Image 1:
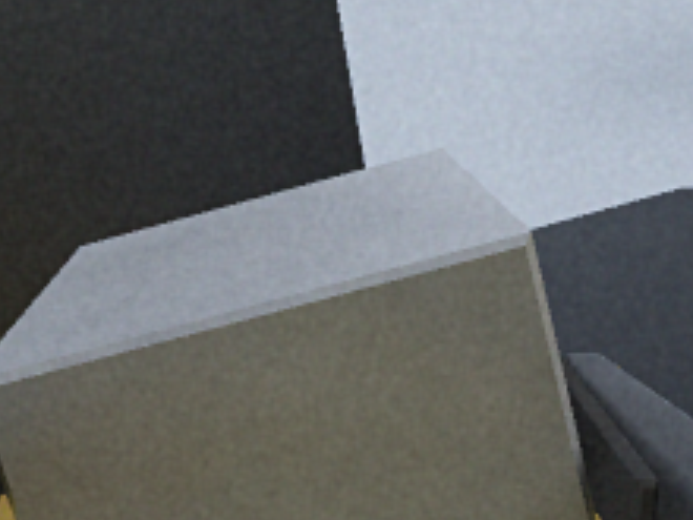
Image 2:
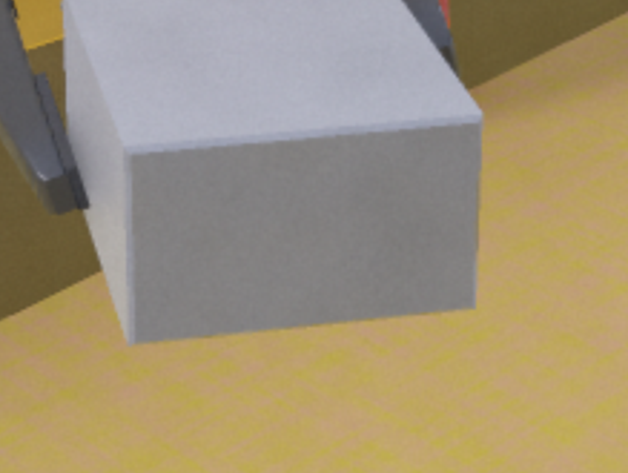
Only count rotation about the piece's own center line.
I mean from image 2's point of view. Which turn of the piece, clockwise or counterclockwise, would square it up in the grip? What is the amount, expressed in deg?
counterclockwise, 15°
